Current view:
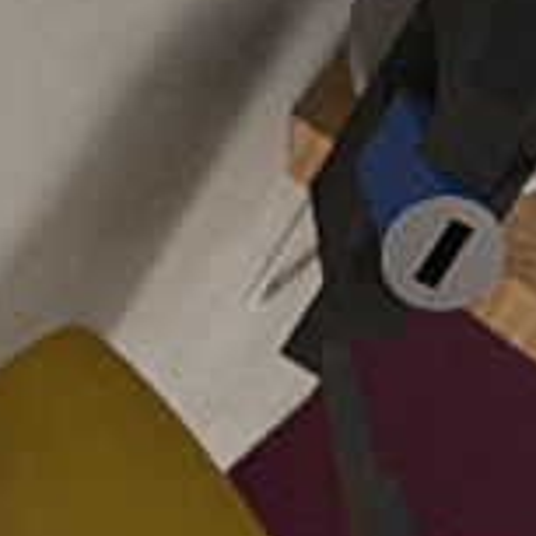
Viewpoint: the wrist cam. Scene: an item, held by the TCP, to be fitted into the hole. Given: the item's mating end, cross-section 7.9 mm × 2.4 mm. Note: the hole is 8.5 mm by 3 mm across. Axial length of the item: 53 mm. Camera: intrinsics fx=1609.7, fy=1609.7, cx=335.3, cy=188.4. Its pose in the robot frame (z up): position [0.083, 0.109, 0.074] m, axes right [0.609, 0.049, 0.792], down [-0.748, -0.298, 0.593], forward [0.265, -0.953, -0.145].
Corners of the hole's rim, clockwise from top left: x=452, y=217, x=474, y=228, x=434, y=290, x=412, y=279
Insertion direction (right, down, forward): [-0.11, -0.39, 0.92]
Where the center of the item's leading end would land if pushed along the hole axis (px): x=322, y=315
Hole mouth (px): x=443, y=253
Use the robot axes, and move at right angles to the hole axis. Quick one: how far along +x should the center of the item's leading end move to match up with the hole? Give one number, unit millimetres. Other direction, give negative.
12.9
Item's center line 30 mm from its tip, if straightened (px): x=368, y=528
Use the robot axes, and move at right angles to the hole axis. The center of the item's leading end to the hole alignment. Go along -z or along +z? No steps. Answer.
+z
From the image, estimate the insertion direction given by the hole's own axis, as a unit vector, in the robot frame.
[0.47, -0.76, -0.45]
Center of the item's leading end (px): x=332, y=363
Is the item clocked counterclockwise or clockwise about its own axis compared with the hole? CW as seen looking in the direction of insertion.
Counterclockwise
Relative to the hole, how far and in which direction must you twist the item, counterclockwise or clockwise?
Twist it 32° clockwise.
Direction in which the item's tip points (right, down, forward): [-0.11, -0.39, 0.92]
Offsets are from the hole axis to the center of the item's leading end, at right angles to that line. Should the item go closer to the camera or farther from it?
Closer
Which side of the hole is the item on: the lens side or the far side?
the far side
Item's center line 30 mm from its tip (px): x=368, y=528
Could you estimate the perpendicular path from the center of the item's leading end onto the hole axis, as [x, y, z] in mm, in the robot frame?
[12.9, 4.0, 6.7]
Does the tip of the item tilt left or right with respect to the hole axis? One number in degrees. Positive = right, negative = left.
0
